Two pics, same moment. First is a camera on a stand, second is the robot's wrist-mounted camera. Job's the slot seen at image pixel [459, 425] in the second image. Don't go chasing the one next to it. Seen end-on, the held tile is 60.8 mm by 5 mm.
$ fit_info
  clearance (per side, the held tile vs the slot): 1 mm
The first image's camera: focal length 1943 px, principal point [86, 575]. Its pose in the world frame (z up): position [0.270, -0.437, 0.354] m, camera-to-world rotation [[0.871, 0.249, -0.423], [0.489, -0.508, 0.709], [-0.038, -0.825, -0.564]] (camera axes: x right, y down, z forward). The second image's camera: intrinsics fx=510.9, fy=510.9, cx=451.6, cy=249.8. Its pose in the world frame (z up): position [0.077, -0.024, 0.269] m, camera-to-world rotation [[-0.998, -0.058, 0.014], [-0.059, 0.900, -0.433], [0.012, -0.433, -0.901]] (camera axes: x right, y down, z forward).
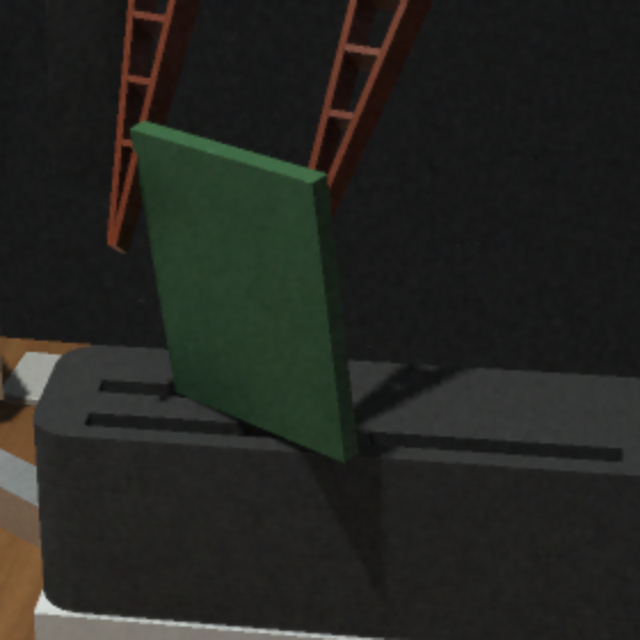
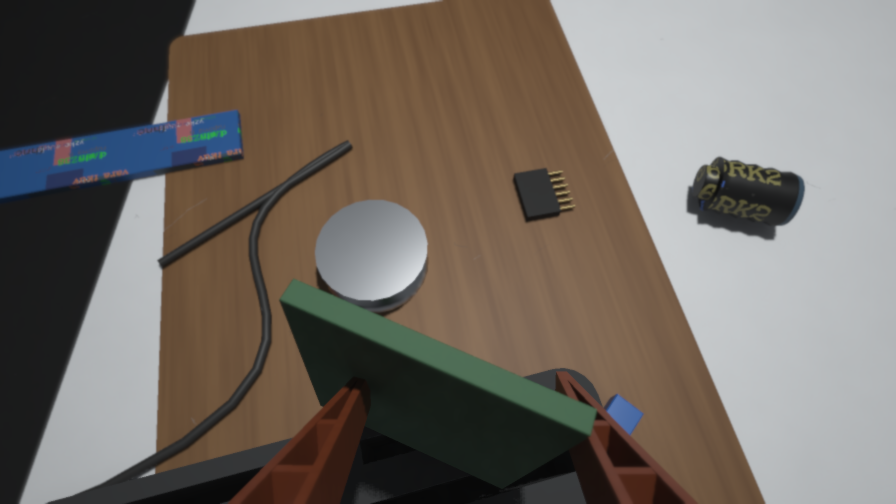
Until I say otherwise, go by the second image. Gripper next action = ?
Tilt the held tile's top 6° left and 6° toward the bottom of the picture, pivoting on its bottom. Twist it 37° counterclockwise, as seen from its top. Shift the held tile 15 mm right and 4 mm toward the top of the picture. Then guide it straight in.
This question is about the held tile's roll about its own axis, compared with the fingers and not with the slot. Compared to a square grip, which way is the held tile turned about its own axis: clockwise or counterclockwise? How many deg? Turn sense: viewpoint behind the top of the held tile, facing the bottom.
clockwise, 22°
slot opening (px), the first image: [205, 426]
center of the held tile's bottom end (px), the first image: [263, 422]
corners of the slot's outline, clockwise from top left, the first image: [89, 411], [327, 427], [324, 441], [84, 425]
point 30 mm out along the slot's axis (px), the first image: [204, 322]
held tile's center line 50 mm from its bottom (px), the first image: [238, 250]
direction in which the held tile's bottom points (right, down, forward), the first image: [0.17, 0.79, 0.59]
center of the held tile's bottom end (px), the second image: [412, 438]
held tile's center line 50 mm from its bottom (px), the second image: [424, 393]
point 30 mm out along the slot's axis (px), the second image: [462, 411]
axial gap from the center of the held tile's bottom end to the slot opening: 2 mm
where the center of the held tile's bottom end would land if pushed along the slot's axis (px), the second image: [413, 439]
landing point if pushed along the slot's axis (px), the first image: [263, 429]
